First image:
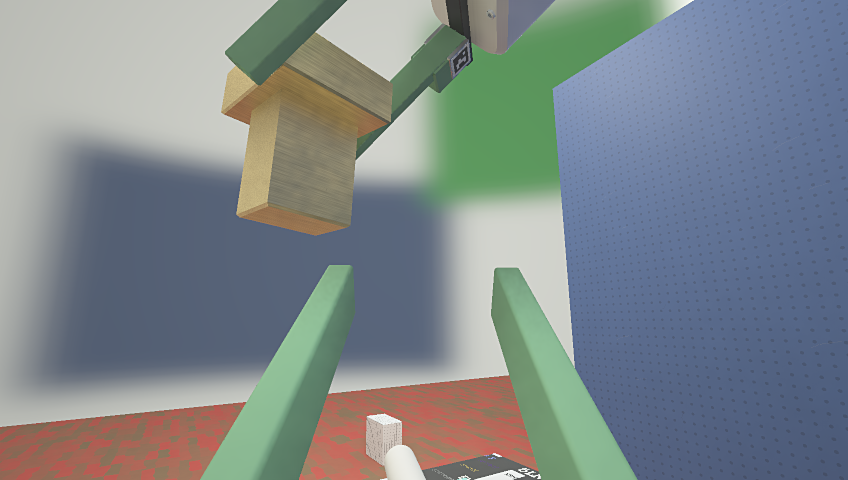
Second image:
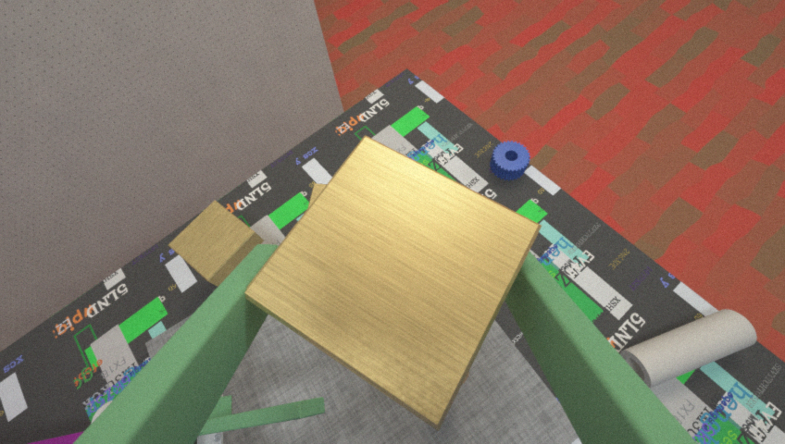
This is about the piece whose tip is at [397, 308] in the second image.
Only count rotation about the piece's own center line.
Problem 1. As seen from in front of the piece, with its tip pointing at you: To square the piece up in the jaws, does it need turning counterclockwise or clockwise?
Clockwise

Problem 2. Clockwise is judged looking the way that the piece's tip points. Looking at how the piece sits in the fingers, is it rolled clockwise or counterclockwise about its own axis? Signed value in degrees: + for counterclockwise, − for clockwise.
-31

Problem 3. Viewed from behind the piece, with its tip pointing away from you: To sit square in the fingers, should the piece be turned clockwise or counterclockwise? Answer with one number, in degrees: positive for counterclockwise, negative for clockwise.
31
